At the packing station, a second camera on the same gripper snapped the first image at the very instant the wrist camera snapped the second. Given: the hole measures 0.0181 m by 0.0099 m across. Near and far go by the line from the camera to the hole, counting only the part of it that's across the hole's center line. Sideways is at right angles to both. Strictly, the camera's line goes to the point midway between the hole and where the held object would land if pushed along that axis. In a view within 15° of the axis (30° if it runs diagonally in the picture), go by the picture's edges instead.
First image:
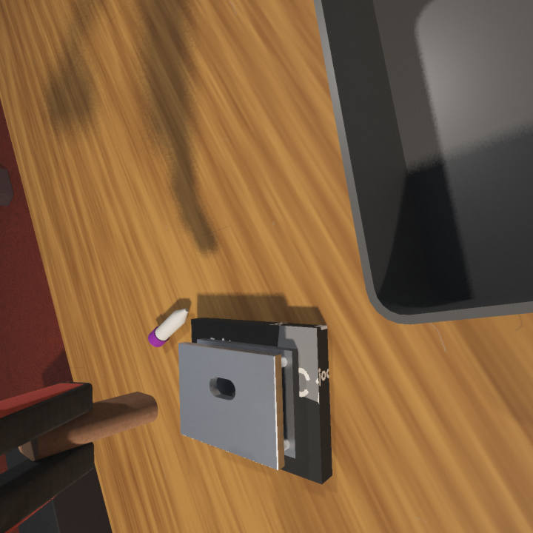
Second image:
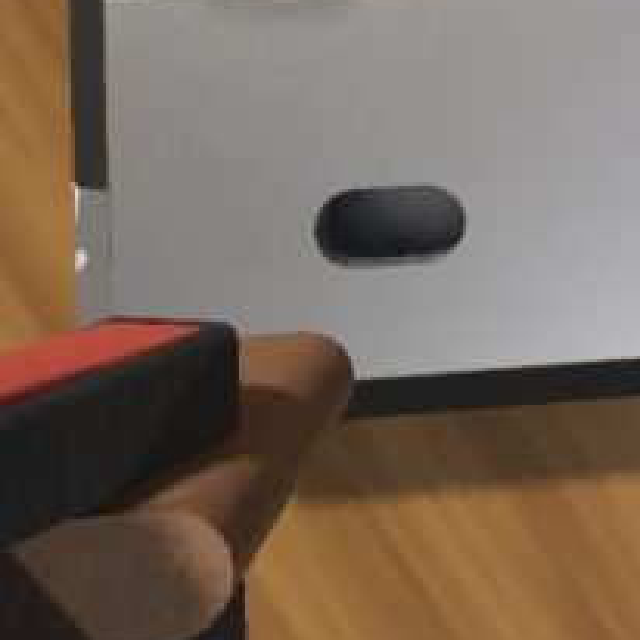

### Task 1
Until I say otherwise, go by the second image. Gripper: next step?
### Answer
Shift the grasped component 3.3 mm to the right and 5.0 mm toward the top of the picture. Then slide it straight in.
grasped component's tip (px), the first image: (144, 406)
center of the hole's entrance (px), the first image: (222, 388)
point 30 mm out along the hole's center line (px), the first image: (171, 406)
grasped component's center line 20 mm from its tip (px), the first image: (93, 421)
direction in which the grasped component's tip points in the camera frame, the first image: [0.63, 0.03, 0.77]
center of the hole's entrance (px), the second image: (390, 226)
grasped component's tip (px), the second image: (257, 385)
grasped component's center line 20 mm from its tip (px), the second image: (191, 468)
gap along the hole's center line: 45.2 mm
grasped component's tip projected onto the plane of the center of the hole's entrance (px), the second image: (362, 267)
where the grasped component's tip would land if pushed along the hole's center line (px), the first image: (226, 379)
